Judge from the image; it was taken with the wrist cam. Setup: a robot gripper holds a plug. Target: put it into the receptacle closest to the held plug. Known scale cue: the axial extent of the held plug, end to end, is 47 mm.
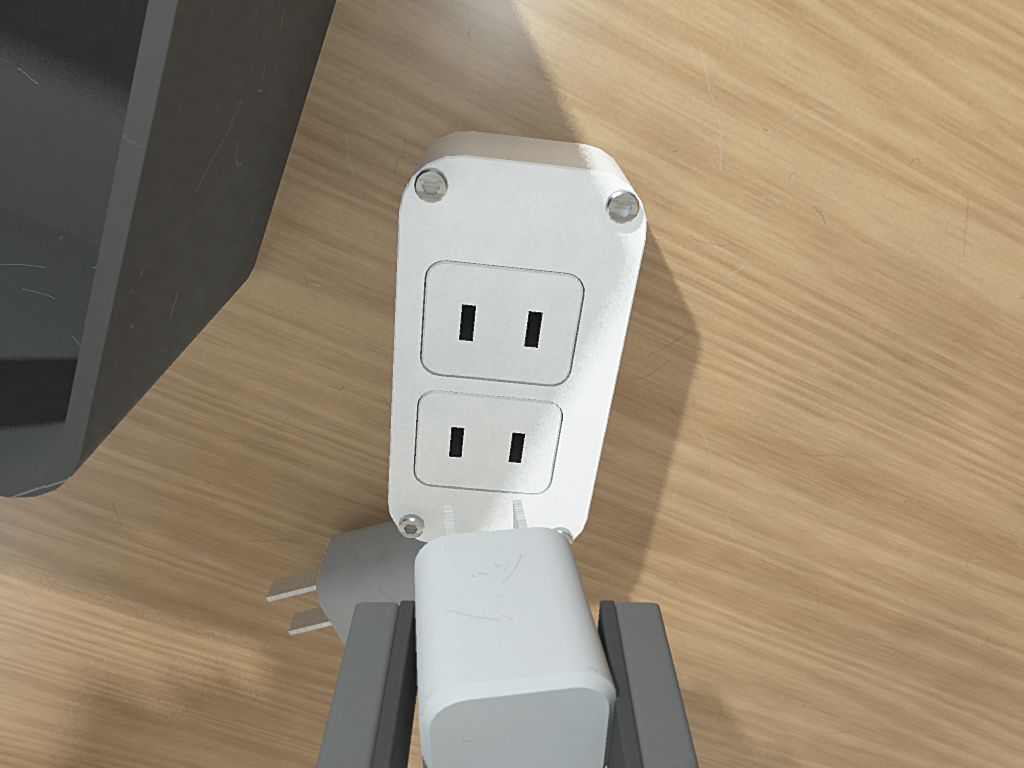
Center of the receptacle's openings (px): (486, 445)
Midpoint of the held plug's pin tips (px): (482, 514)
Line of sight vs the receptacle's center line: 33.6 degrees
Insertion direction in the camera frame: [0.00, -0.48, 0.88]
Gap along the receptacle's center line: 21 mm
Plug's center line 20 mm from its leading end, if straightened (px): (479, 594)
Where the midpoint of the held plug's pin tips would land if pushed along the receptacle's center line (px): (485, 450)
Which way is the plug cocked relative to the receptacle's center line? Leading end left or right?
Left
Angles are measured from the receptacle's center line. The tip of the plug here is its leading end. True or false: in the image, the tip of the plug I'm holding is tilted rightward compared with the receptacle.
False
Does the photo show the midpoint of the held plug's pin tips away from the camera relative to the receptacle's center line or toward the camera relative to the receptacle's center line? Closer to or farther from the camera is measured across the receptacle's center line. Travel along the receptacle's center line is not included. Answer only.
Away
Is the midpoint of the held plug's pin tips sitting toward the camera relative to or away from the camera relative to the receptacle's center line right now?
Away
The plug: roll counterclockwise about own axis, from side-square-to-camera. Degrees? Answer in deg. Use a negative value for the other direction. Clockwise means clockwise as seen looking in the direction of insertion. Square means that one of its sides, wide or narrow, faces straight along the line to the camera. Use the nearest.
-6.2
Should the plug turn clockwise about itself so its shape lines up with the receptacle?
Yes
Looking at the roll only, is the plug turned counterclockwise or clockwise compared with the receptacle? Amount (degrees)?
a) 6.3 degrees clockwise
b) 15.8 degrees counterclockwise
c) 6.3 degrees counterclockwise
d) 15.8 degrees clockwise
c
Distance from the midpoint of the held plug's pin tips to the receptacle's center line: 1 mm
